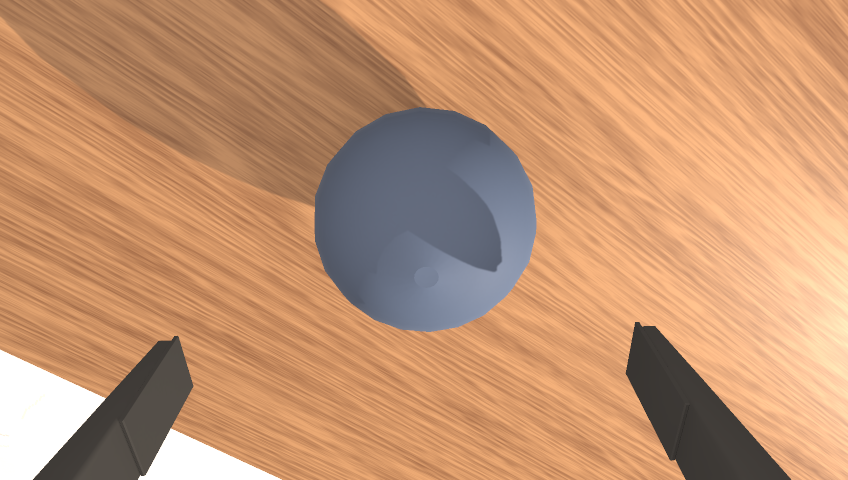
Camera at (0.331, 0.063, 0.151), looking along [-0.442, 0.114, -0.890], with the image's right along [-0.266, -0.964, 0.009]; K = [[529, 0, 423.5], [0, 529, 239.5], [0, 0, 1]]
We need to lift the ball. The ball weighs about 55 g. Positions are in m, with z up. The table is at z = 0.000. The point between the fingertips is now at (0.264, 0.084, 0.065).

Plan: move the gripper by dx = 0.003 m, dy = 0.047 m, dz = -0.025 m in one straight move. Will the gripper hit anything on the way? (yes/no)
yes

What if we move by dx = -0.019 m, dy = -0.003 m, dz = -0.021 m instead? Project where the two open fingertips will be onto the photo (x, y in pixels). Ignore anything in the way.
(263, 359) and (619, 348)
